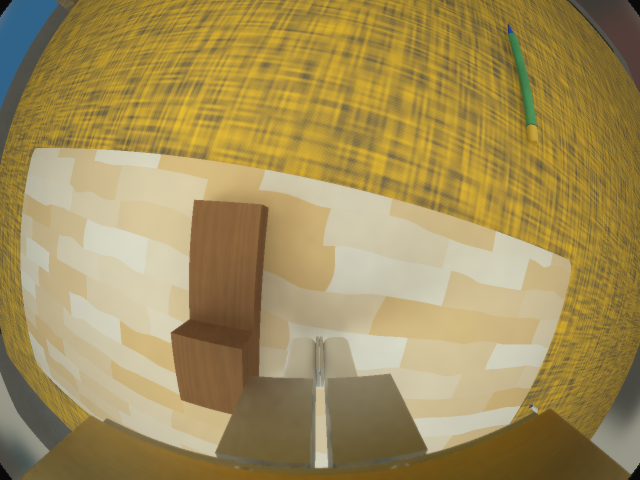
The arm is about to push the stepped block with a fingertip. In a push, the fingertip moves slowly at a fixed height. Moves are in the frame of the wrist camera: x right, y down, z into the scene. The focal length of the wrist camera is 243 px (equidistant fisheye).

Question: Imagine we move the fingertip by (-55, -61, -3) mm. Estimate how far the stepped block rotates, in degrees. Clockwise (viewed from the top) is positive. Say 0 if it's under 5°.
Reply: -31

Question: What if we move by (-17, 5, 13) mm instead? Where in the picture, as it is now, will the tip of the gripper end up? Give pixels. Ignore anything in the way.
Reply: (289, 342)
